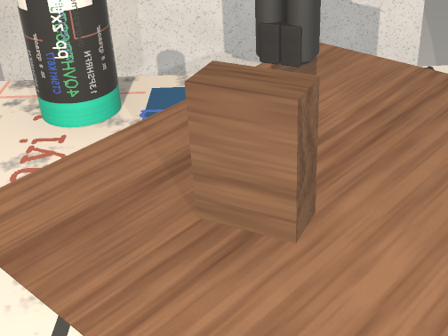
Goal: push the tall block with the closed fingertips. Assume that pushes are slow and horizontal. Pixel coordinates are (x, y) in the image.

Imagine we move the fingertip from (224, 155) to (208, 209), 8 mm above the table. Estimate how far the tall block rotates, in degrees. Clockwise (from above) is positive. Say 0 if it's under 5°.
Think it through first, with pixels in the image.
In the image, it goes mostly down.
The center of mass is at (253, 151). Projected to the push's height, it's at (255, 199).
The push's line passes left of the center of mass.
Pushing down, left of the center of mass, turns it counterclockwise.
Answer: -67
